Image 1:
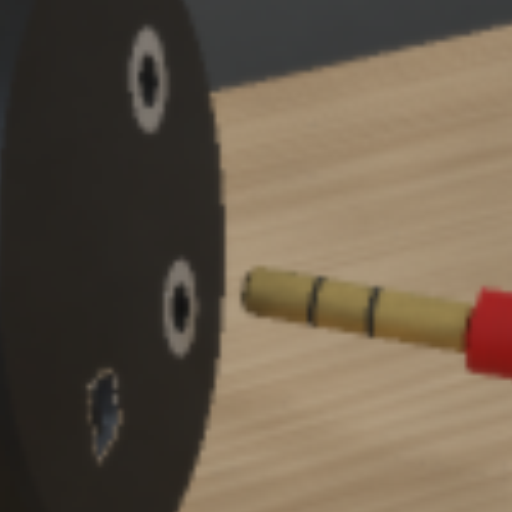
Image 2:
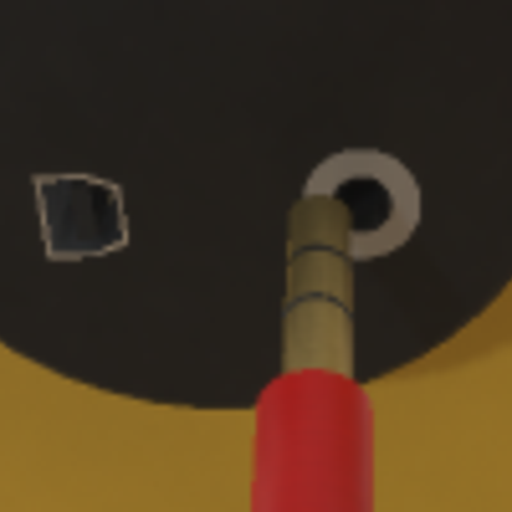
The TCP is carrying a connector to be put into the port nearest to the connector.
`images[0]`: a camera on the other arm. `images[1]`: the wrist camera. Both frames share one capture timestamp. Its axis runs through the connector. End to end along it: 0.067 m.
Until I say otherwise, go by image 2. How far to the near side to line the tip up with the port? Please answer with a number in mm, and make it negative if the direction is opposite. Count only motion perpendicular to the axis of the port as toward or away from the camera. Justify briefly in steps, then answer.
Image 2: tip at (320, 214), port at (361, 204)
Image 1: tip at (246, 289), port at (180, 308)
Let g be the gap along the axis, d the offset away from image 2's camera, and s the offset to the right in image 2
s ≈ -4.3 mm
In image 2 it looks 1.1 mm out along the axis: 0.44 g + 0.9 d + 0.02 s = 1.1
In image 1 it looks 8.5 mm out along the axis: 0.94 g + 0.1 d + 0.31 s = 8.5
Solving: g = 10.9 mm, d = -4.0 mm
Final answer: -4.0
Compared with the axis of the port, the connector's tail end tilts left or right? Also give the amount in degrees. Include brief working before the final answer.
Tip at (320, 214)
30 mm back along its center line: (314, 413)
If it were straight, that would be at (310, 366)
The difference has a component of 5.5 px right
At about 11.0 px/mm, that's 5.5 / 11.0 = 0.5 mm
Its tail end leans asin(0.5 / 30) = 1° that way, so its tip points left
Final answer: right, 1 degree
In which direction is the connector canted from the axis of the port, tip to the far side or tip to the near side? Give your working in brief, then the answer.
If it were straight, the connector would be seen about 27° from end-on
It's seen about 37° from end-on
Its tail end leans 37 - 27 = 10° to the far side, so its tip points to the near side
Final answer: near side
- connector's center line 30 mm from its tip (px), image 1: (475, 329)
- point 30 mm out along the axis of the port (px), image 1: (401, 310)
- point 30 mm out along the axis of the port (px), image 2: (358, 346)
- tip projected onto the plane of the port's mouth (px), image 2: (323, 167)
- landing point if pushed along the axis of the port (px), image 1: (166, 288)
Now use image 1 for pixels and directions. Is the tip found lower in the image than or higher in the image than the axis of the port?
higher
